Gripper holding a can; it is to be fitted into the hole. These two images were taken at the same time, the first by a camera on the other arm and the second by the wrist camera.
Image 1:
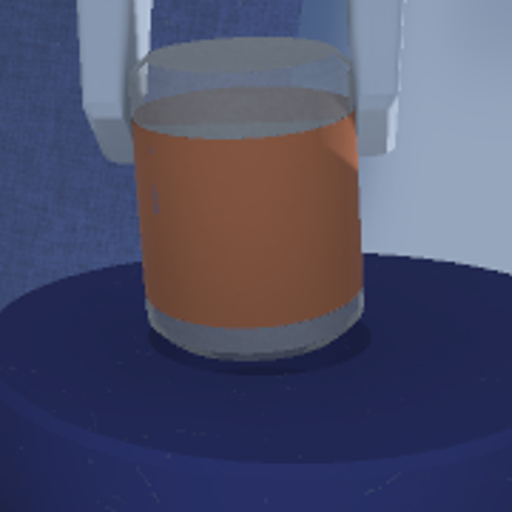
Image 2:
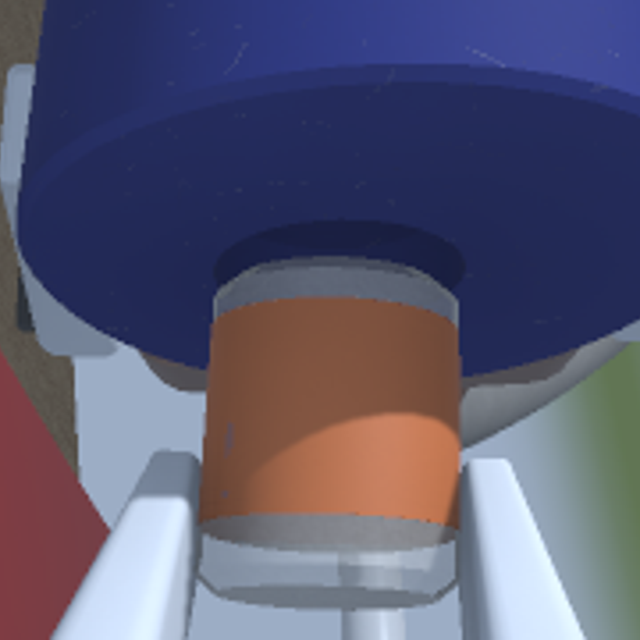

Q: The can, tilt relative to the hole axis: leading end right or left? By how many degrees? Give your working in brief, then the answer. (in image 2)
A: Leading end at [336, 291]
30 mm back along its center line: [328, 548]
If it were straight, that would be at [342, 543]
The difference has a component of 14.5 px left
At about 9.88 px/mm, that's 14.5 / 9.88 = 1.5 mm
Its tail end leans asin(1.5 / 30) = 3° that way, so its leading end points right
=> Right, 3 degrees
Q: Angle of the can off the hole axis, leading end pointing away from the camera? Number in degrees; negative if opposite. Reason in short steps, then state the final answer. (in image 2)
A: Leading end at [336, 291]
30 mm back along its center line: [328, 548]
If it were straight, that would be at [342, 543]
The difference has a component of 5.7 px away from the camera
At about 2.19 px/mm, that's 5.7 / 2.19 = 2.6 mm
Its tail end leans asin(2.6 / 30) = 5° that way, so its leading end points toward the camera
=> -5
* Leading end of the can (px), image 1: [256, 321]
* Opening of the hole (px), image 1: [259, 335]
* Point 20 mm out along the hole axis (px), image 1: [259, 187]
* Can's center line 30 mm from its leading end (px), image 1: [242, 98]
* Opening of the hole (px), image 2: [339, 275]
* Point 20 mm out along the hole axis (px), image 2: [343, 438]
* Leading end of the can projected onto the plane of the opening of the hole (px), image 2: [336, 276]
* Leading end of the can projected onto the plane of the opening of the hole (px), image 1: [256, 335]
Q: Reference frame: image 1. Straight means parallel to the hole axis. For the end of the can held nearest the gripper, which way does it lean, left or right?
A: left
